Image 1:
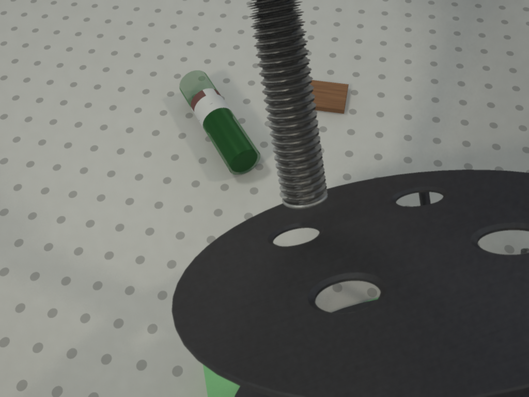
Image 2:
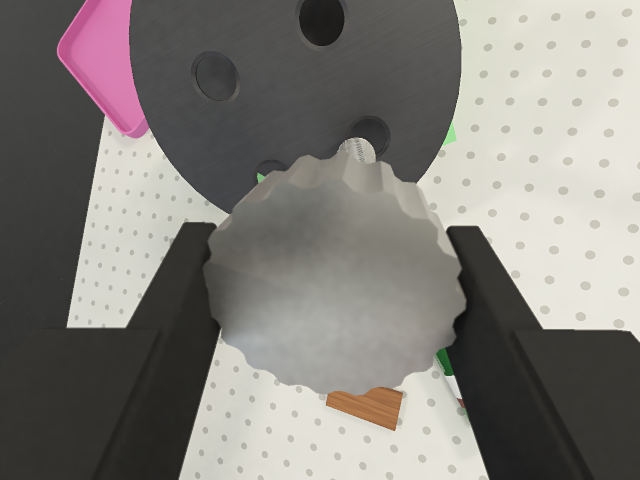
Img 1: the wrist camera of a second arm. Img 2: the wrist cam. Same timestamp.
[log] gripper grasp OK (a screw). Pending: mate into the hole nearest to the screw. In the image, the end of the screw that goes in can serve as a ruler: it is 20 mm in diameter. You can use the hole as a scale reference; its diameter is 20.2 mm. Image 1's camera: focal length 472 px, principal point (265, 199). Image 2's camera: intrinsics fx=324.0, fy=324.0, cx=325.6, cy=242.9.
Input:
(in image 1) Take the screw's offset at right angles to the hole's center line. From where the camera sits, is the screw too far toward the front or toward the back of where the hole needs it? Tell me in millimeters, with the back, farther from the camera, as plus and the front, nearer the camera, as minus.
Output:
+3.8 mm

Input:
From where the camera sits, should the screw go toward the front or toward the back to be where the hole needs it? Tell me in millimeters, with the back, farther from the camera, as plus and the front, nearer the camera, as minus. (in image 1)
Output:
-3.8 mm

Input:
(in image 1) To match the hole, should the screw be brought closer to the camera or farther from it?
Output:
Closer

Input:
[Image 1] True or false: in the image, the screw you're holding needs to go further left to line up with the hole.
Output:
True

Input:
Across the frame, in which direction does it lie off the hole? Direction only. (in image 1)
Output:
right

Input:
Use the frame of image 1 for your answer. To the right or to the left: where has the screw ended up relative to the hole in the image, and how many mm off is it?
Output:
To the right, 7.1 mm

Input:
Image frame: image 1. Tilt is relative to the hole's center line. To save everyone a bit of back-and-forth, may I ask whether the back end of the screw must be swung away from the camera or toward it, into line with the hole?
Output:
Away

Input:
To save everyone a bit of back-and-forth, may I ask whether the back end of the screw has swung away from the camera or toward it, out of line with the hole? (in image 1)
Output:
Toward

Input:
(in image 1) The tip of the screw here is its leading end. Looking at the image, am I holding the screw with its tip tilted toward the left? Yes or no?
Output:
Yes

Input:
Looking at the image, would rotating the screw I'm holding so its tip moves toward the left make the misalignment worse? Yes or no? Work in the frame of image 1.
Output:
Yes

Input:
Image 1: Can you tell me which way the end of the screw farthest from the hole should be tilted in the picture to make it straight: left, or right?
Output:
Left
